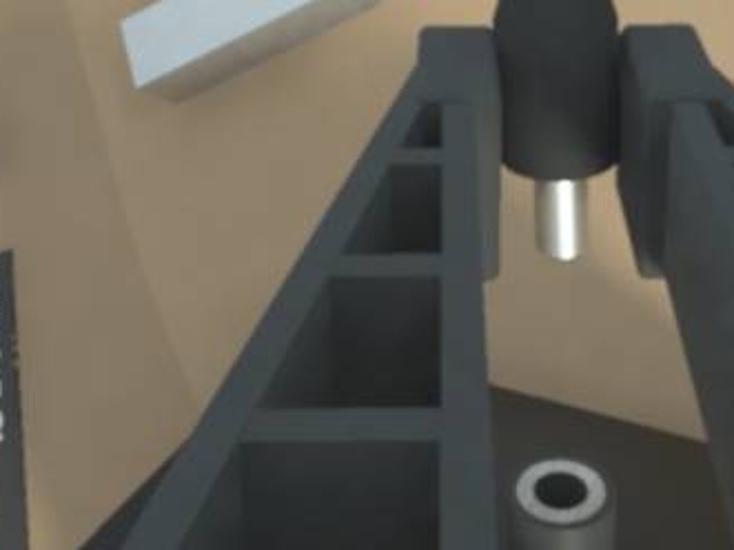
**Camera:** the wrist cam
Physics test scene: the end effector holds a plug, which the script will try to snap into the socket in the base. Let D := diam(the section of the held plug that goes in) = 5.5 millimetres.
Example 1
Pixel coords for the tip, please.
[563, 251]

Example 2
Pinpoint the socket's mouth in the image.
[560, 490]

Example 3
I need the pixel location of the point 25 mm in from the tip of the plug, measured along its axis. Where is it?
[555, 21]

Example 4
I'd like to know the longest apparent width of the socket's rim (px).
56 px

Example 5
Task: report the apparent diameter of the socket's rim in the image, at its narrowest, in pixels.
39 px

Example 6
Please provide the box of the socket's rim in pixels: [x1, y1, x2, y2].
[532, 471, 588, 510]

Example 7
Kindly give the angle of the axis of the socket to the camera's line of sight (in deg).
50 degrees

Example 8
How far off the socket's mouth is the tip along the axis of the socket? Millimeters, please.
29.7 mm

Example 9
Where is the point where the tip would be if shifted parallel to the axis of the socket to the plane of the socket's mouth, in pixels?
[561, 495]

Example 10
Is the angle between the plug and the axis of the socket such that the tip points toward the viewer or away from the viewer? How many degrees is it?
0 degrees

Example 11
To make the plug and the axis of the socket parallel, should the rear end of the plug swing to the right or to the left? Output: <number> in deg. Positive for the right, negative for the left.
2

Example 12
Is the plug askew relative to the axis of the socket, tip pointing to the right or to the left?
Right

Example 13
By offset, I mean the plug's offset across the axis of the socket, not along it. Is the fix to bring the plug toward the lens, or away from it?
Away from the lens, 0.7 mm.

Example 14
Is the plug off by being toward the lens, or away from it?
Toward the lens, 0.7 mm.

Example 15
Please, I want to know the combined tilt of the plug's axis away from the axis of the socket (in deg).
2 degrees
